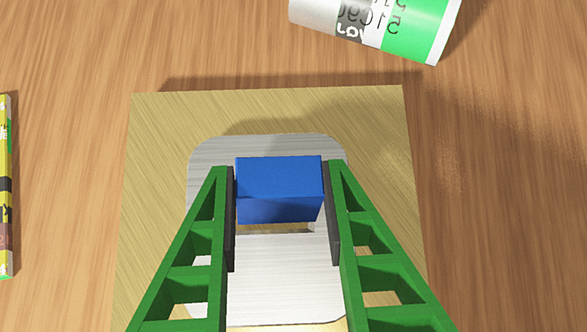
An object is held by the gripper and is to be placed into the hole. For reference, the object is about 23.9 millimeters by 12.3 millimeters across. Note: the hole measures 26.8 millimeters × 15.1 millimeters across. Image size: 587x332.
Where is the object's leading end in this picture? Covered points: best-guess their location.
(275, 205)

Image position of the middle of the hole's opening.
(264, 204)

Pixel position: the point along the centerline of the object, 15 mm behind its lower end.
(278, 187)

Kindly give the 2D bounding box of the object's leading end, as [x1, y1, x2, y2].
[238, 187, 313, 223]

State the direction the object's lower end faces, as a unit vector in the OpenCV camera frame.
[-0.07, 0.41, 0.91]

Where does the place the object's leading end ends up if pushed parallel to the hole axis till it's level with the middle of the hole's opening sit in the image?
(276, 206)

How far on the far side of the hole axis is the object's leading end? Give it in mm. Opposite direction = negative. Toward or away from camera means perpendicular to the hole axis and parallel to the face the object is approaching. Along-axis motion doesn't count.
-1.0

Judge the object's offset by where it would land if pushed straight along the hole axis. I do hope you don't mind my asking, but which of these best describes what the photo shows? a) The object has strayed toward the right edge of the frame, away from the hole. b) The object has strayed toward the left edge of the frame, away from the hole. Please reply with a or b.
a

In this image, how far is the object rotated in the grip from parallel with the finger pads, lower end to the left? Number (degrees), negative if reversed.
4.0

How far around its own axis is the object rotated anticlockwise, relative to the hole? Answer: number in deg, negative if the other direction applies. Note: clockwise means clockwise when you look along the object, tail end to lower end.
1.4

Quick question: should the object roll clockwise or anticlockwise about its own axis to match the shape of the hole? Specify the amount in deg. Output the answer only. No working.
1.4° clockwise

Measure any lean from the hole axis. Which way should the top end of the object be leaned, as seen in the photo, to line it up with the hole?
Left

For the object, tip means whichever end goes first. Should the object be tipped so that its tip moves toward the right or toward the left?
Its tip should move toward the right.

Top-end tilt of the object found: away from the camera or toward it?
The top end is tilted 2.1° away from the camera.
